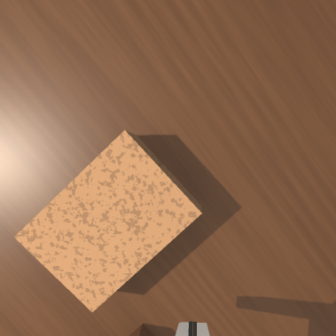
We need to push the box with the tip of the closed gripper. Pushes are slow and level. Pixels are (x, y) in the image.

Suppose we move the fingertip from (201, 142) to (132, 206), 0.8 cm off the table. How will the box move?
It slides along with almost no turn.
